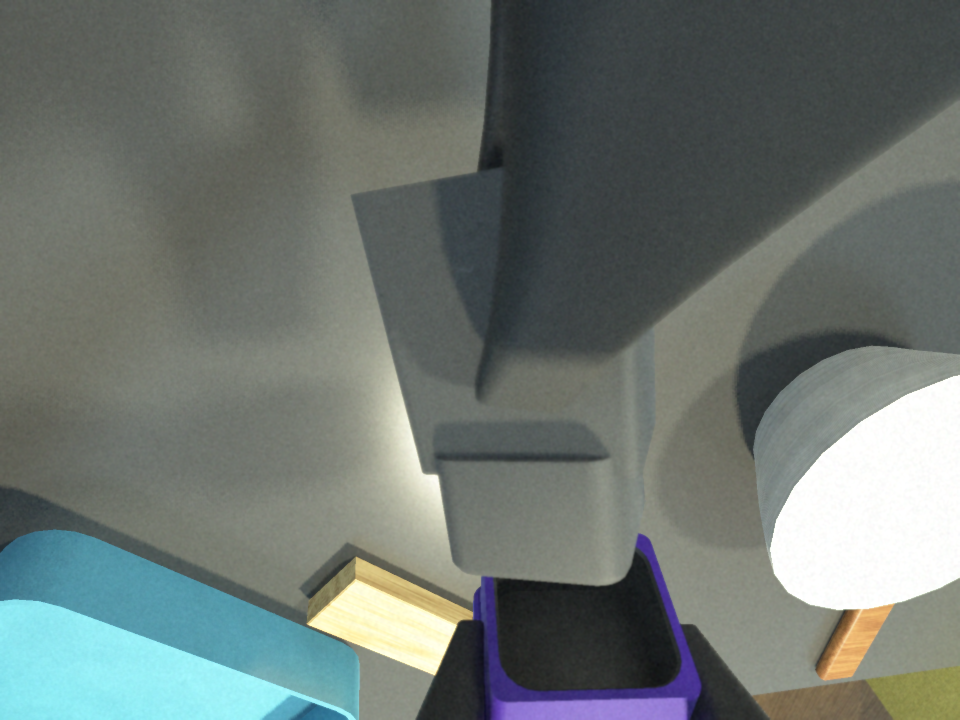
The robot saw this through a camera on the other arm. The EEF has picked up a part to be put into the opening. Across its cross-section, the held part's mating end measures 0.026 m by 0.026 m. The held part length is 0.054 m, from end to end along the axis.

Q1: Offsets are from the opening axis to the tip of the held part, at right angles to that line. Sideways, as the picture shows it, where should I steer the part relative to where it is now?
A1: Further right
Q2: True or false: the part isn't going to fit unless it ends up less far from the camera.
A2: False
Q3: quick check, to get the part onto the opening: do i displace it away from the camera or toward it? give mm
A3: away from the camera, 6 mm
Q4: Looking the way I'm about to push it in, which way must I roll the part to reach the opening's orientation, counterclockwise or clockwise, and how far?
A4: Counterclockwise, 22°.
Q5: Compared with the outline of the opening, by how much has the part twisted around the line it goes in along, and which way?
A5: Clockwise, 22°.
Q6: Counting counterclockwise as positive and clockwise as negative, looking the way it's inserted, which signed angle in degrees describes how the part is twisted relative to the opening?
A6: -22°
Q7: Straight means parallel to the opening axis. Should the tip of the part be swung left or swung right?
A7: It should be swung left.
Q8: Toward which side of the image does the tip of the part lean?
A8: Right
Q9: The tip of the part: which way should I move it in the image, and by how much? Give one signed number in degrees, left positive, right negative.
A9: 14°
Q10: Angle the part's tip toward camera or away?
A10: away
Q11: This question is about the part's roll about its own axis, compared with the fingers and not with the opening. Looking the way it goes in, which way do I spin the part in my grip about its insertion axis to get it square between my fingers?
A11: Counterclockwise
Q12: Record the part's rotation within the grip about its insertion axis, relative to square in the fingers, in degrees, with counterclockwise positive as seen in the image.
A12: -15°
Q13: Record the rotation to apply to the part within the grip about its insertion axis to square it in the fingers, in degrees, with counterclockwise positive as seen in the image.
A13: +15°
